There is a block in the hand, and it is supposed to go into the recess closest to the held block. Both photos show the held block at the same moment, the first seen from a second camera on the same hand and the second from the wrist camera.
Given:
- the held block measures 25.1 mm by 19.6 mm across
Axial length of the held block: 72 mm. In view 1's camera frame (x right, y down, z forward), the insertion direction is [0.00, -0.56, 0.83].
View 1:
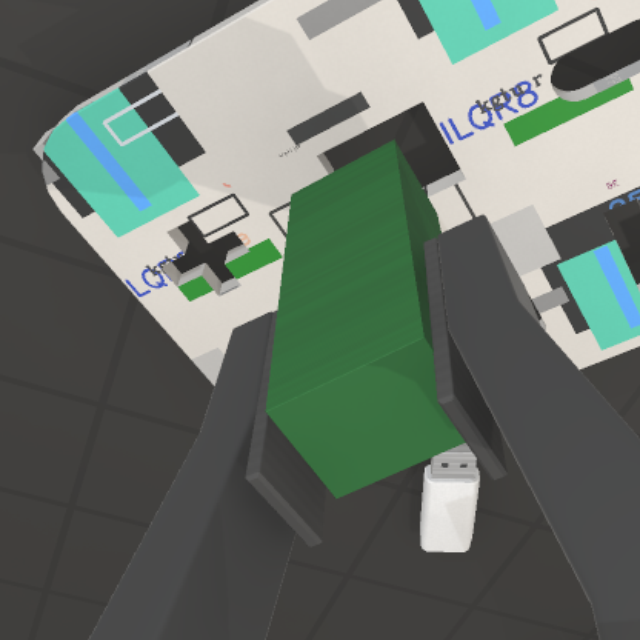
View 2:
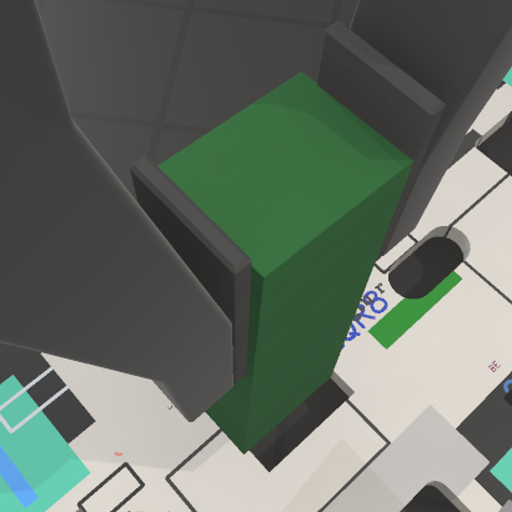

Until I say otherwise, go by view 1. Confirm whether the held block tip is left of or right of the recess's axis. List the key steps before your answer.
Tip at [364, 203], recess at [392, 167]
Gap along the axis ≈ 16.9 mm
Pushed straight in, it lands at [365, 167]
Its miss has a component of 26.3 px left
Scale that way ≈ 4.3 px/mm
Offset = 26.3 / 4.3 = 6.1 mm
So: left
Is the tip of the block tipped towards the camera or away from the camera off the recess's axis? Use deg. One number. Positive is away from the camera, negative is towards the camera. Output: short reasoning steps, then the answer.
Tip at [364, 203]
50 mm back along its center line: [372, 336]
If it were straight, that would be at [361, 352]
The difference has a component of 16.2 px towards the camera
At about 4.7 px/mm, that's 16.2 / 4.7 = 3.4 mm
Its back end leans asin(3.4 / 50) = 4° that way, so its tip points away from the camera
So: 4
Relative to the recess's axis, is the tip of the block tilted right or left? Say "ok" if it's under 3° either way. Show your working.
Tip at [364, 203]
50 mm back along its center line: [372, 336]
If it were straight, that would be at [361, 352]
The difference has a component of 11.3 px right
At about 6.04 px/mm, that's 11.3 / 6.04 = 1.9 mm
Its back end leans asin(1.9 / 50) = 2° that way, so its tip points left
So: ok
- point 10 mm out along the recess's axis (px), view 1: [392, 188]
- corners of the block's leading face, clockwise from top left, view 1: [291, 194], [394, 139], [437, 212], [337, 263]
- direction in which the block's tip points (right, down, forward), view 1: [-0.04, -0.50, 0.87]
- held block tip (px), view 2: [256, 381]
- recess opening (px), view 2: [280, 396]
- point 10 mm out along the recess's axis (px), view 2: [282, 384]
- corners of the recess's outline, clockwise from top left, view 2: [204, 400], [289, 326], [354, 392], [269, 472]
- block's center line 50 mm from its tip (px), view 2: [272, 258]
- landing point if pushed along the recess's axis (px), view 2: [254, 402]
